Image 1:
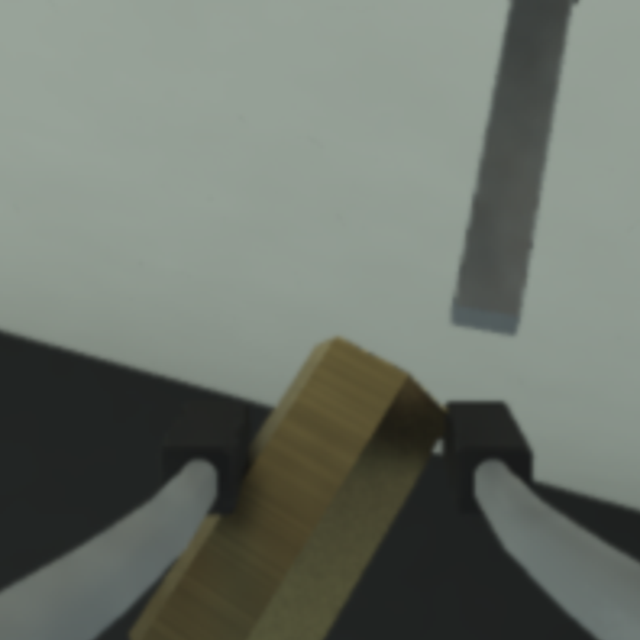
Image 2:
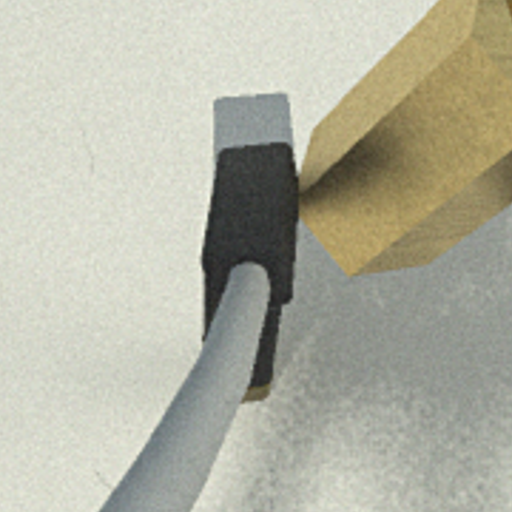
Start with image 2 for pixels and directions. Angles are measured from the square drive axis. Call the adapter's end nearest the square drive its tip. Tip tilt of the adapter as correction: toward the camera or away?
As correction, the tip should be tilted 2.4° away from the camera.
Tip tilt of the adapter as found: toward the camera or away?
As found, the tip is tilted 2.4° toward the camera.
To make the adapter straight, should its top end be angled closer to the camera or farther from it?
It should be angled closer to the camera.
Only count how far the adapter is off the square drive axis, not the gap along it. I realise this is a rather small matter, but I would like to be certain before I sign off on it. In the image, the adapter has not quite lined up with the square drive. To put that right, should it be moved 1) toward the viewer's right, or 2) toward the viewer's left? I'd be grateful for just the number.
2
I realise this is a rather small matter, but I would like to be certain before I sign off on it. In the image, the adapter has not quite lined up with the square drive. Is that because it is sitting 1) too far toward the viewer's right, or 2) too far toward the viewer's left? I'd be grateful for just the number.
1
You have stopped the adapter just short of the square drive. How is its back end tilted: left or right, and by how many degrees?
Right, 19.3°
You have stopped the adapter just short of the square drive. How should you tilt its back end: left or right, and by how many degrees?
Left, 19.3°
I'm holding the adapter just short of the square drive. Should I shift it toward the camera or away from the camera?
I should shift it away from the camera.
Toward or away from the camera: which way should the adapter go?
Away from the camera
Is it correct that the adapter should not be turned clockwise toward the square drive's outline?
No
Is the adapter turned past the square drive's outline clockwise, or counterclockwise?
counterclockwise
